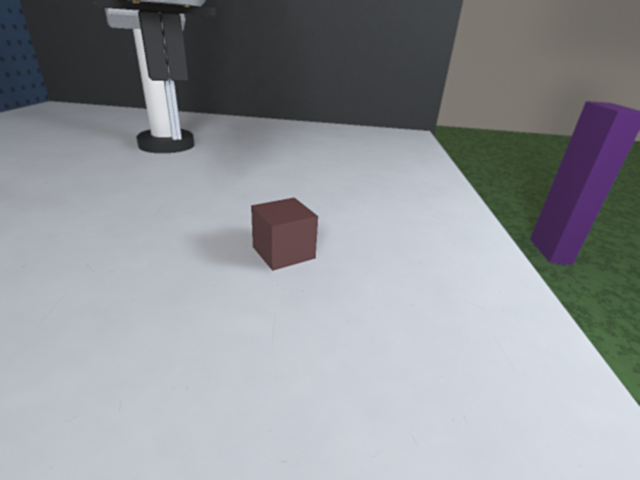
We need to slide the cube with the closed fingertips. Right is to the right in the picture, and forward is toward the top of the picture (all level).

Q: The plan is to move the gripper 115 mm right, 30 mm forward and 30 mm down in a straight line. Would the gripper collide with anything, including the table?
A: No.
